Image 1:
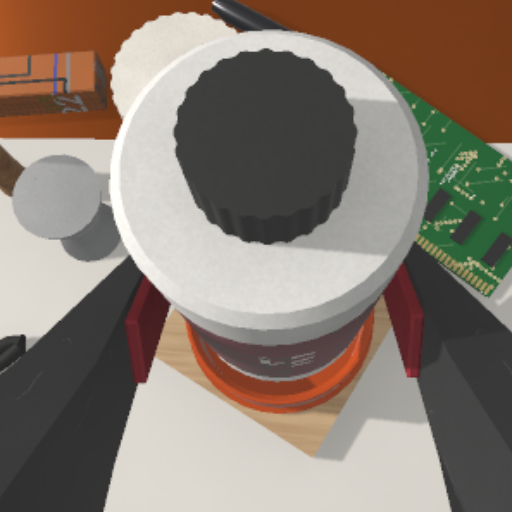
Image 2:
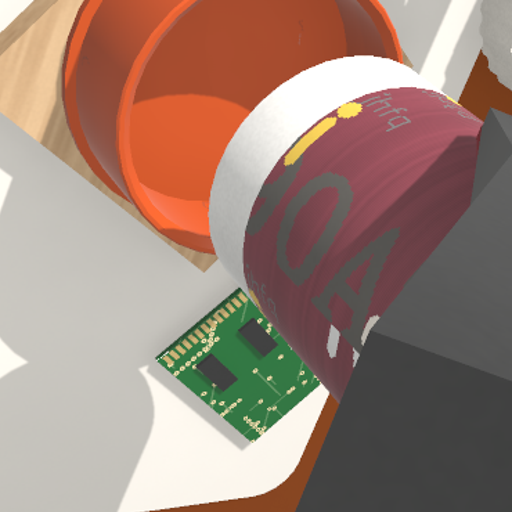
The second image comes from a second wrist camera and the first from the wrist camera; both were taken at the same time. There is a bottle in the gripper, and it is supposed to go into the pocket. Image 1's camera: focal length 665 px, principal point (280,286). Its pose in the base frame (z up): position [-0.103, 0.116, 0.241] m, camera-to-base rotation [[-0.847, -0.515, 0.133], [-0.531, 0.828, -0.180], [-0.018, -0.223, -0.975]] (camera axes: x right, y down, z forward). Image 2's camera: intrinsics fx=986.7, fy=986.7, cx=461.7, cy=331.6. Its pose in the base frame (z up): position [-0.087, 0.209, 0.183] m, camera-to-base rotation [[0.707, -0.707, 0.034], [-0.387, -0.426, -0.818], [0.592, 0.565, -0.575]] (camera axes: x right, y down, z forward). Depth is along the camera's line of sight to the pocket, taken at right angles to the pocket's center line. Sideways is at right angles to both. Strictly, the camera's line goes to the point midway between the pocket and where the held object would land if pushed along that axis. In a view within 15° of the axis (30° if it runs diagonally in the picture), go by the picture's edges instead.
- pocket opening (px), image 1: (279,308)
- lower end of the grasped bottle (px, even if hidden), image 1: (279,297)
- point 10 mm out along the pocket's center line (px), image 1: (278,302)
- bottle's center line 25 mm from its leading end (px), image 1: (277,276)
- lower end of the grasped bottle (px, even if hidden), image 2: (330,181)
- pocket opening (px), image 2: (273,120)
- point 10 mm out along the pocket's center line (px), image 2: (298,144)
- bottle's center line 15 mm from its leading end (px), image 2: (375,223)
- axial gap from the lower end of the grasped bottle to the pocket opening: 24.1 mm
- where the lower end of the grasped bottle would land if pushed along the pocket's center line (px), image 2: (266,122)
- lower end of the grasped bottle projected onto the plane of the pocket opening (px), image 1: (281,312)
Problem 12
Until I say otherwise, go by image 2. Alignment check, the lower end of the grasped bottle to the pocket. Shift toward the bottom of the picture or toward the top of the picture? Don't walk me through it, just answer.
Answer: up
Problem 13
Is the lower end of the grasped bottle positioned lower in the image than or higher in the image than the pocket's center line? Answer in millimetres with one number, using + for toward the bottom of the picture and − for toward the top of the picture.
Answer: 1.1
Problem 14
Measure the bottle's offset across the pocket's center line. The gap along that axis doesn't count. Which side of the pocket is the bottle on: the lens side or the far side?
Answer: the lens side
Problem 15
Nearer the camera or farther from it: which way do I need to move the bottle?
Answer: Farther from it.
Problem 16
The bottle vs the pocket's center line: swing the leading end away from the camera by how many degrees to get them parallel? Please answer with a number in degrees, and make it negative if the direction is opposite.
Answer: 0
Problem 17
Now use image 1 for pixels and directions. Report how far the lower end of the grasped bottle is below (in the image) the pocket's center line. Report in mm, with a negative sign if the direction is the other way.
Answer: 1.3
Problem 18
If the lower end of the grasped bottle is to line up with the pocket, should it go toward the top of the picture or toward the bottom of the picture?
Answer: up
